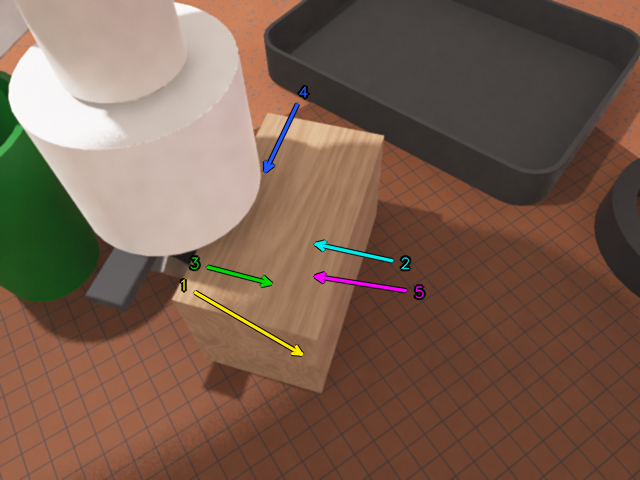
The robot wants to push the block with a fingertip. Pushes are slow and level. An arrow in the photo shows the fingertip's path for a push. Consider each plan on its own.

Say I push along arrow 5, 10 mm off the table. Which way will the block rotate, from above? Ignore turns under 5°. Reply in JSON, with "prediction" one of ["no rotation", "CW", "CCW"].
{"prediction": "no rotation"}

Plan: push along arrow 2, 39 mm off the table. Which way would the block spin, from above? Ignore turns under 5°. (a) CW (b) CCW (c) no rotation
c
